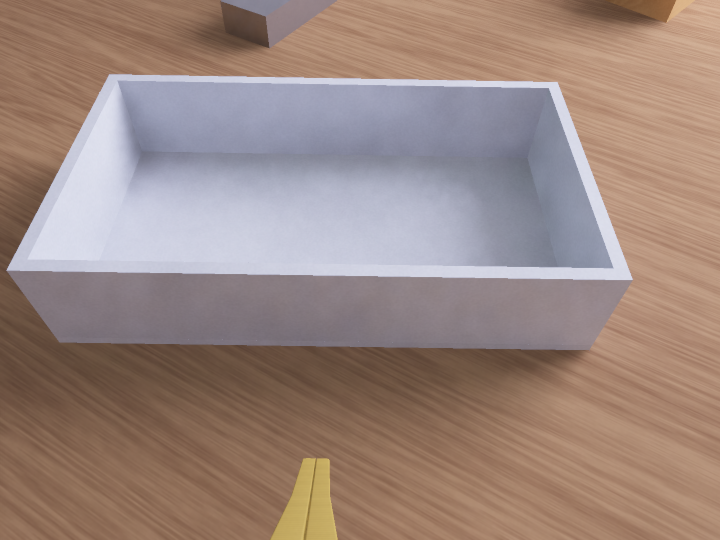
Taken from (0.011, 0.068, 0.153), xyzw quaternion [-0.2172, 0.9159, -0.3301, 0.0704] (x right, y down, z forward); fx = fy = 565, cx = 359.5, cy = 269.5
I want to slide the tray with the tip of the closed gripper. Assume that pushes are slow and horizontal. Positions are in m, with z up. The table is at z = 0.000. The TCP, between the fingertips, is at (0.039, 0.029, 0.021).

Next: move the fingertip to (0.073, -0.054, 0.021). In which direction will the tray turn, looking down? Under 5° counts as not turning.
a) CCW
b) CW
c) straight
a
